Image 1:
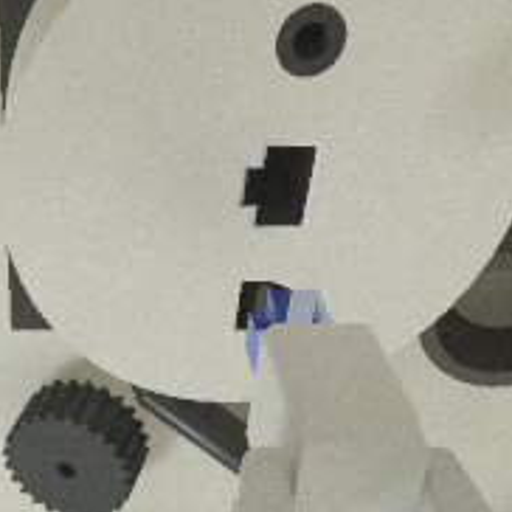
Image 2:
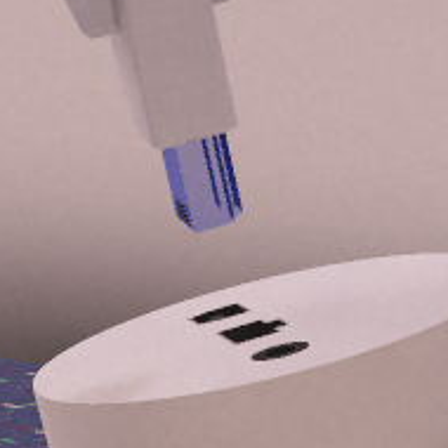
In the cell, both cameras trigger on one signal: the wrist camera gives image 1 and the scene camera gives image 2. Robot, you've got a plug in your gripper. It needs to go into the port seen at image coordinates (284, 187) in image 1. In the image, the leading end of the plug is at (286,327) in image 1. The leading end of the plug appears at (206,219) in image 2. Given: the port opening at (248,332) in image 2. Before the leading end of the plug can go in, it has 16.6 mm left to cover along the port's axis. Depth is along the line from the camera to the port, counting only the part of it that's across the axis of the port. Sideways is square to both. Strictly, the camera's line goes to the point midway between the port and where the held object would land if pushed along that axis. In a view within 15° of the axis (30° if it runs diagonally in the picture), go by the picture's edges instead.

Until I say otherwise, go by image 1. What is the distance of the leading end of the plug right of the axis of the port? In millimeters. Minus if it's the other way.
-5.2
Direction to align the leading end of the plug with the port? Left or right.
Right
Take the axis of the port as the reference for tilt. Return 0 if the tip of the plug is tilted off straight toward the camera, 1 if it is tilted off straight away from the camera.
1
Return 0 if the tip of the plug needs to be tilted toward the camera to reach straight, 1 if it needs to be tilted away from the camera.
0
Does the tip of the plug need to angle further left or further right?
Further right
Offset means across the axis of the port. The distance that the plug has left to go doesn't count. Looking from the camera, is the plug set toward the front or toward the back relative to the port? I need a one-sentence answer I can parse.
It is set toward the back.
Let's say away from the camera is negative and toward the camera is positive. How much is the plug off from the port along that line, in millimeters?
-10.9 mm
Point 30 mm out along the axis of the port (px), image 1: (324,306)
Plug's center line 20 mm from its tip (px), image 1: (315,405)
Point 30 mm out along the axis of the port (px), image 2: (201,145)
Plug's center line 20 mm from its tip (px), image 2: (178,99)
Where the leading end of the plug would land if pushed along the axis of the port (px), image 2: (231,320)
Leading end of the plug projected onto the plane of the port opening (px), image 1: (268,264)
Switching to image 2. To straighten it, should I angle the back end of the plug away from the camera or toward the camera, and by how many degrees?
Away from the camera, 6 degrees
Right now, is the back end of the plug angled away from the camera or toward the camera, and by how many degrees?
Toward the camera, 6 degrees
